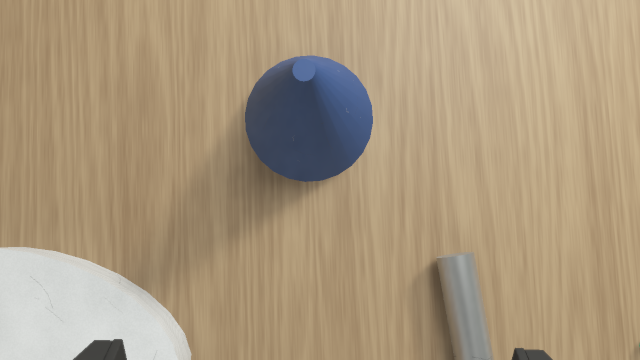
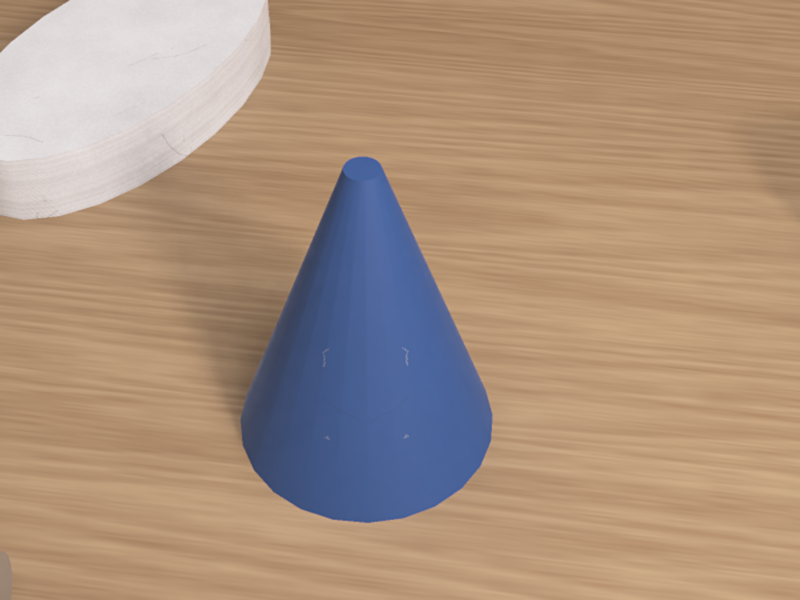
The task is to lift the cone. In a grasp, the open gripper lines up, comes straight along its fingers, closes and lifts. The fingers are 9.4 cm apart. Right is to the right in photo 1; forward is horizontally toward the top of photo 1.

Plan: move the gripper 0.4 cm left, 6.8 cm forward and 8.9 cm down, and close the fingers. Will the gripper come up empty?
Yes

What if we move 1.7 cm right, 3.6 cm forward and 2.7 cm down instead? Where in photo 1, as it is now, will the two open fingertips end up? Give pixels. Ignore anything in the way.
(218, 207) and (532, 213)

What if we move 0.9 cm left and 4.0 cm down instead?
(143, 324) and (439, 331)
